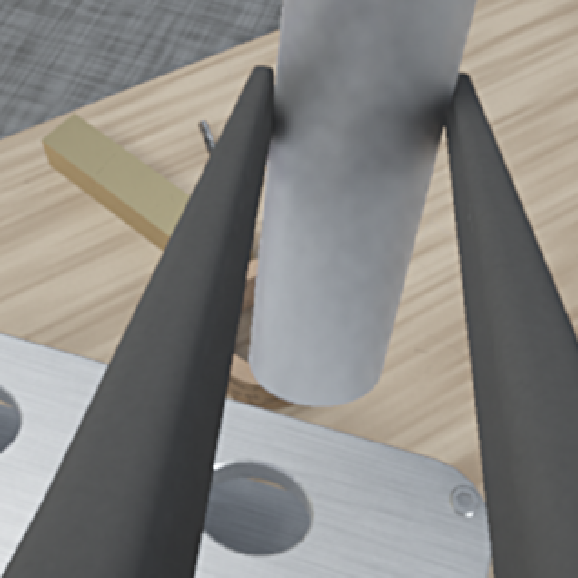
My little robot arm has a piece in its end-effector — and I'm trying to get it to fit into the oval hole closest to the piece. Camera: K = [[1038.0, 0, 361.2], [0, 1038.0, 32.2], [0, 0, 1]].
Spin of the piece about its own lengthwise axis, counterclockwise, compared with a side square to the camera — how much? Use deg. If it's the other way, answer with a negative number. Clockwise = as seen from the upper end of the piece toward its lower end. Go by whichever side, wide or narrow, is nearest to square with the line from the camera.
+6
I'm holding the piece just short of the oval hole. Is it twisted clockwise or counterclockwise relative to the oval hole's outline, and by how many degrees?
Counterclockwise, 14 degrees.
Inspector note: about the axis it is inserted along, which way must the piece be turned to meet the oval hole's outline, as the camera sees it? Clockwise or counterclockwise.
clockwise
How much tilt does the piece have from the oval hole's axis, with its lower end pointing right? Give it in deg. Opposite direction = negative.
-6
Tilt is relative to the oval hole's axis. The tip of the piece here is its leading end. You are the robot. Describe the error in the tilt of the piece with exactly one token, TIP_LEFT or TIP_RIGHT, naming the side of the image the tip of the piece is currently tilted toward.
TIP_LEFT
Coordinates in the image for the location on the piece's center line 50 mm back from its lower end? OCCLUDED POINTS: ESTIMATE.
(360, 105)
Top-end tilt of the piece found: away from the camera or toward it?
The top end is tilted 5° away from the camera.
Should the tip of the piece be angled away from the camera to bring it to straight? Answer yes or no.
yes
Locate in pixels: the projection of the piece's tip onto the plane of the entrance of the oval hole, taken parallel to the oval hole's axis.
(316, 449)
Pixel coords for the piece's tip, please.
(316, 362)
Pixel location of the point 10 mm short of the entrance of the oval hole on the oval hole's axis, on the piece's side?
(248, 483)
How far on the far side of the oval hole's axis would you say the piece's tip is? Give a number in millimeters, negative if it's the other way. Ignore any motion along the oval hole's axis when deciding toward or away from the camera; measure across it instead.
+7.5
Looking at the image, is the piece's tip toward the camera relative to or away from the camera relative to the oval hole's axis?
away
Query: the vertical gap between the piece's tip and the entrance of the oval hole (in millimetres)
30.9 mm
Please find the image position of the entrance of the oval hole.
(252, 506)
